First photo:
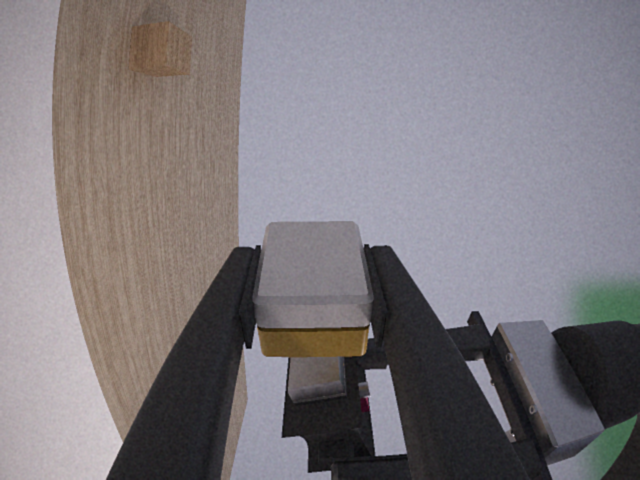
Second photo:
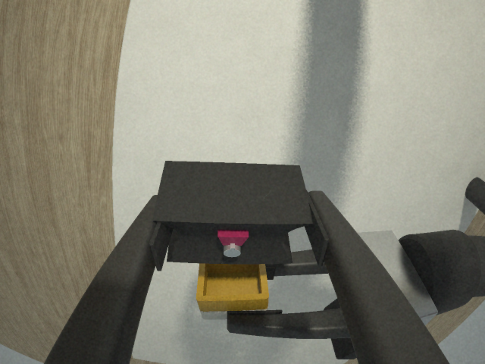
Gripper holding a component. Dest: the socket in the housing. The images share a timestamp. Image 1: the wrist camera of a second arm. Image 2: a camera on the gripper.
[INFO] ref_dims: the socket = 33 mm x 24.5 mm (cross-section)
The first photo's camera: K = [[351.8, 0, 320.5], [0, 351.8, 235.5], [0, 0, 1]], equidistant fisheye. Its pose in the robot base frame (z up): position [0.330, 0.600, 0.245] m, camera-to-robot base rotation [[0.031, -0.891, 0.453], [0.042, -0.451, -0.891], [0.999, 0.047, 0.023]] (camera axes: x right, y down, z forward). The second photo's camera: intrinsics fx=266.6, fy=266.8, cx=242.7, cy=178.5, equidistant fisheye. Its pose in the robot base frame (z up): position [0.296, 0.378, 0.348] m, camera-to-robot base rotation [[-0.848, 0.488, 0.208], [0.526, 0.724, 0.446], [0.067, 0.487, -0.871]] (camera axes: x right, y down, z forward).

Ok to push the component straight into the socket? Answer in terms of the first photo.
No. Tilt the component's rear end 15° to the left and 6° further from the camera, pivoting on its tip. Then slide it straight in.

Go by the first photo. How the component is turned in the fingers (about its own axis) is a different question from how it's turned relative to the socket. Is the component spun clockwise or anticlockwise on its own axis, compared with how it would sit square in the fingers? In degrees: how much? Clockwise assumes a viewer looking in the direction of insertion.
0°

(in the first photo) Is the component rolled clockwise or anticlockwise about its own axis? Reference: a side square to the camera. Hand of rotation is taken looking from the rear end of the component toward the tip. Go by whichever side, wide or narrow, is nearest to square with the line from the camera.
Anticlockwise
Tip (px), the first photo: (313, 357)
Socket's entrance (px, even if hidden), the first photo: (313, 309)
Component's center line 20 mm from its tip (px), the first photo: (326, 387)
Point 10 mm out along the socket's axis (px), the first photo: (313, 329)
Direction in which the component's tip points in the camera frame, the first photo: [-0.26, -0.86, -0.44]
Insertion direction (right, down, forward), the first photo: [0.01, -0.84, -0.55]
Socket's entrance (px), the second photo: (232, 277)
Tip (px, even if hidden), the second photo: (228, 246)
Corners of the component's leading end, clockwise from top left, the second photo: (202, 229), (254, 230), (256, 263), (201, 262)
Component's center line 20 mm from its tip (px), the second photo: (230, 225)
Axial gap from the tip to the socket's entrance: 2.74 cm
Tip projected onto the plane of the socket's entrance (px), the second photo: (232, 277)
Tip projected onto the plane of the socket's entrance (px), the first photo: (313, 309)
